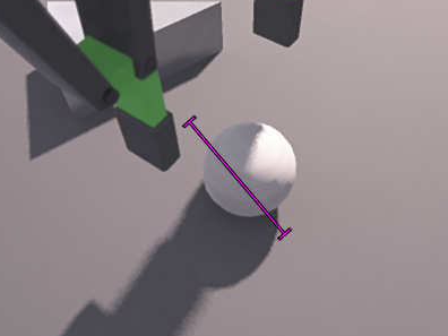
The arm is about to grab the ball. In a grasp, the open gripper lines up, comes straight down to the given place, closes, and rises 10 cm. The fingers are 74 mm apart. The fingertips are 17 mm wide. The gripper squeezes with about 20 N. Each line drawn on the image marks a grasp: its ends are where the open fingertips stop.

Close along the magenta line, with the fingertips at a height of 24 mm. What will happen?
It's held firmly, and lifts cleanly.
